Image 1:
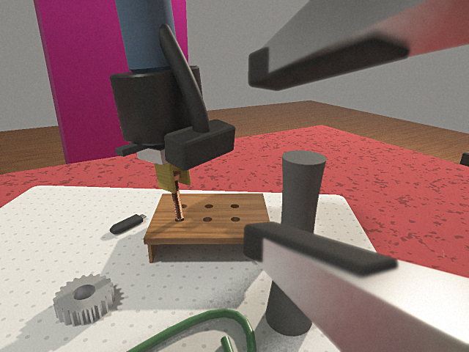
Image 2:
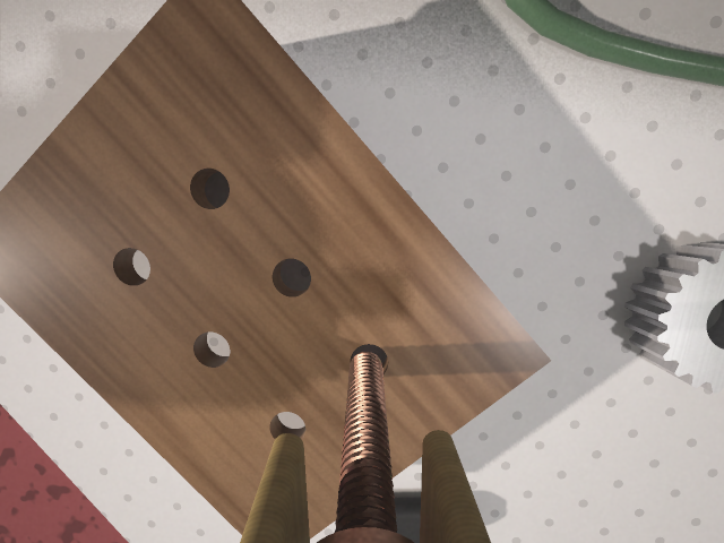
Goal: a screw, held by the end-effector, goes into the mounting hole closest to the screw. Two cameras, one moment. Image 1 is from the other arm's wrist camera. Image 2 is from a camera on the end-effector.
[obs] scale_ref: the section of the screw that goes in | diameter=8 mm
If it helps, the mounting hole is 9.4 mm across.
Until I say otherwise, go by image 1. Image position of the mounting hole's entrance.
(179, 219)

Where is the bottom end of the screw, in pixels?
(179, 217)

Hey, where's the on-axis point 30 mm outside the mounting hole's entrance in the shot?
(177, 192)

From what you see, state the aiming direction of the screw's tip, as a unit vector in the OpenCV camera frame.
[0.08, 0.93, 0.35]

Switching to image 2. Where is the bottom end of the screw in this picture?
(366, 365)

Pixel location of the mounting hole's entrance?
(369, 362)

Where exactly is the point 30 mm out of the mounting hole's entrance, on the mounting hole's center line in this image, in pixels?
(362, 454)

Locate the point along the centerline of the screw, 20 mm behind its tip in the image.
(366, 427)

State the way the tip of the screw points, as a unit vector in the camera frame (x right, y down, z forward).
[0.01, -0.23, 0.97]

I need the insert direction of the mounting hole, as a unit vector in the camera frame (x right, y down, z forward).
[0.05, -0.14, 0.99]

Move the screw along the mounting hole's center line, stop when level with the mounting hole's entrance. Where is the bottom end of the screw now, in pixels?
(366, 362)

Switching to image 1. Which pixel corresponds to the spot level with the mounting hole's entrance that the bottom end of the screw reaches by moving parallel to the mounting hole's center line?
(179, 219)

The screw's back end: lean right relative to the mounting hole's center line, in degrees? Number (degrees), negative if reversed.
-5

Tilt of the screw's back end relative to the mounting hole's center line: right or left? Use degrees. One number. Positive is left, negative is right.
5

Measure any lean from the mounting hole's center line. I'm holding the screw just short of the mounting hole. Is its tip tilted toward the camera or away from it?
Toward the camera.

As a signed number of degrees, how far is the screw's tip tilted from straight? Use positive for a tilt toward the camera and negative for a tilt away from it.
+2°
